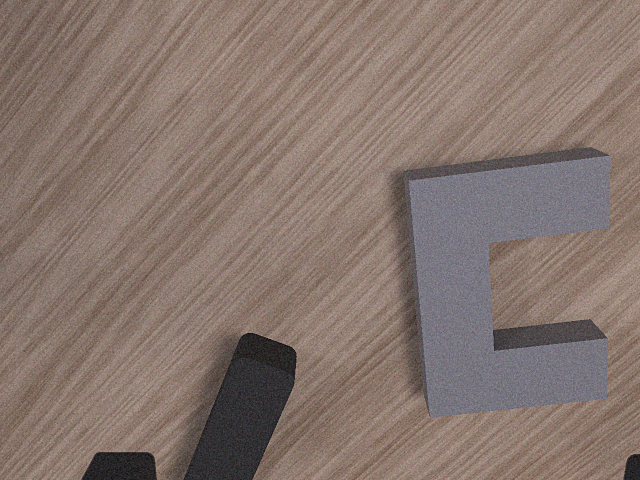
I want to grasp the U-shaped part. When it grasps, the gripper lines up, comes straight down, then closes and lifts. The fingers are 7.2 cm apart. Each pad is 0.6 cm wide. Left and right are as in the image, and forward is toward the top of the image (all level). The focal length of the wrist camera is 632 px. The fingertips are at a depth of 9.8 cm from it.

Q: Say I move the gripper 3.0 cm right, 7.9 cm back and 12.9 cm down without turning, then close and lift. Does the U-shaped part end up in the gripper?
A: No

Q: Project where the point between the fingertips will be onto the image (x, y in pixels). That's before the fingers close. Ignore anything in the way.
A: (428, 422)

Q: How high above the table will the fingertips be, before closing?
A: 0.8 cm

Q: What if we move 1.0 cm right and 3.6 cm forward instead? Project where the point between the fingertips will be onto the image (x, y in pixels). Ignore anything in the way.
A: (473, 254)
